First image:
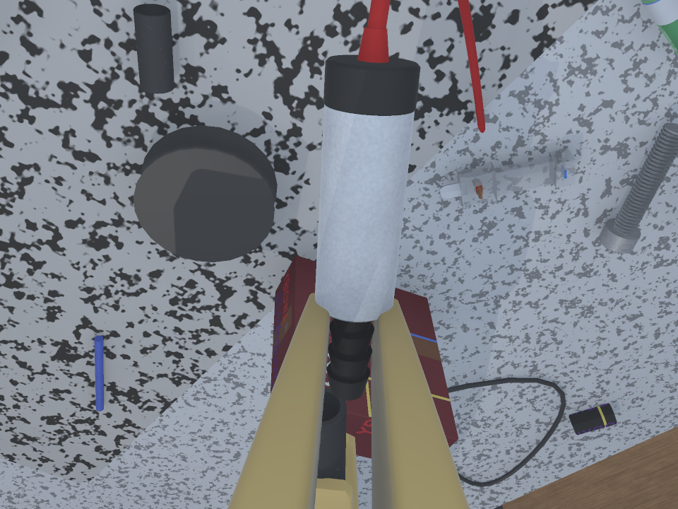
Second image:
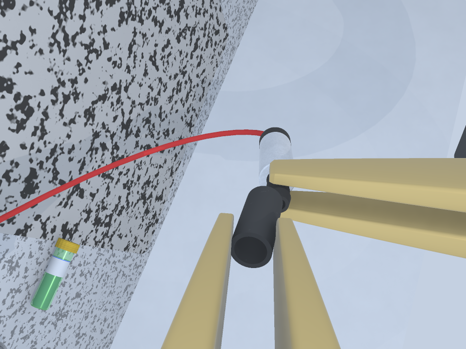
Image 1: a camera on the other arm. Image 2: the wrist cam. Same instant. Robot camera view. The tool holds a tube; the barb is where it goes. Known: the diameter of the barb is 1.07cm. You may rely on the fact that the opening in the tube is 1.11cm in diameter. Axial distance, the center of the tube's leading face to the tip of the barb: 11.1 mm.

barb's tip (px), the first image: [346, 389]
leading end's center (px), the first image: [319, 405]
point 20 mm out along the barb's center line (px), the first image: [341, 451]
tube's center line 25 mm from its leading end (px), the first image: [320, 467]
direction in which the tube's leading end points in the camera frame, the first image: [0.01, -0.84, -0.54]
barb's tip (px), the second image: [279, 204]
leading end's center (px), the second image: [264, 201]
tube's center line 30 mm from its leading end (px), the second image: [252, 245]
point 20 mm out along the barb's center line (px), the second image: [281, 229]
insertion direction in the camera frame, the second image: [0.07, -0.41, 0.91]
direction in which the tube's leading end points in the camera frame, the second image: [0.21, -0.44, 0.87]
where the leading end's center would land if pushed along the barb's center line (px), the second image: [264, 189]
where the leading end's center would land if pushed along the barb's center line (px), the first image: [321, 371]
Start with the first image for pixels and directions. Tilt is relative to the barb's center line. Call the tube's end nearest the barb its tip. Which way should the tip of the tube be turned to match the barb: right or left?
Right
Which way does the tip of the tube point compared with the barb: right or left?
Left
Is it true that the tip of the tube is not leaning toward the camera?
No
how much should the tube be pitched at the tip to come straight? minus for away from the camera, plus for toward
-8°
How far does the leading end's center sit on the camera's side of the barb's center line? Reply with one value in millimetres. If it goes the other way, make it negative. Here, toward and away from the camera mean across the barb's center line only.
-7.0
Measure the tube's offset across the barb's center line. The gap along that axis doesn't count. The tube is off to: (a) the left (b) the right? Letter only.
a
